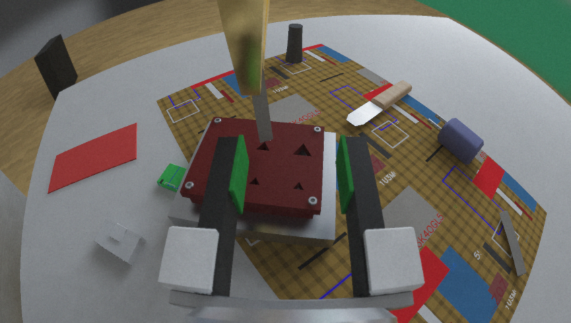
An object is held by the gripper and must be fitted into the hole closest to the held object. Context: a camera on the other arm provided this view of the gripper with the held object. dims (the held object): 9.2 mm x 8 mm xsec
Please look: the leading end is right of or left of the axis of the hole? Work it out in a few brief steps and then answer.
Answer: Leading end at (265, 139), hole at (263, 147)
Gap along the axis ≈ 9.2 mm
Pushed straight in, it lands at (266, 148)
Its miss has a component of 2.7 px right
Scale that way ≈ 1.42 px/mm
Offset = 2.7 / 1.42 = 1.9 mm
Final answer: right
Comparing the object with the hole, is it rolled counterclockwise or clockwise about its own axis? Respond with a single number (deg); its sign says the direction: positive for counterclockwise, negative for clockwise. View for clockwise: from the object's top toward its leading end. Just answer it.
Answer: 27
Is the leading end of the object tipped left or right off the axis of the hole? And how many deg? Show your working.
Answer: Leading end at (265, 139)
30 mm back along its center line: (259, 99)
If it were straight, that would be at (263, 103)
The difference has a component of 4.4 px left
At about 1.67 px/mm, that's 4.4 / 1.67 = 2.6 mm
Its top leans asin(2.6 / 30) = 5° that way, so its leading end points right
Final answer: right, 5°
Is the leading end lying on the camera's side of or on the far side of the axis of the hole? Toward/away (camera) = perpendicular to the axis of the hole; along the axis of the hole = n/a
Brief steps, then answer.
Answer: Leading end at (265, 139), hole at (263, 147)
Gap along the axis ≈ 9.2 mm
Pushed straight in, it lands at (266, 148)
Its miss has a component of 1.8 px towards the camera
Scale that way ≈ 1.04 px/mm
Offset = 1.8 / 1.04 = 1.7 mm
Final answer: camera's side
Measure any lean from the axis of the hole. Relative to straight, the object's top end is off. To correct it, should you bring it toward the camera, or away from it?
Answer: toward
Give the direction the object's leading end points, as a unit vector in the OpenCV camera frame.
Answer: [0.07, 0.75, 0.66]
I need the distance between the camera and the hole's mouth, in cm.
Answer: 17.9 cm
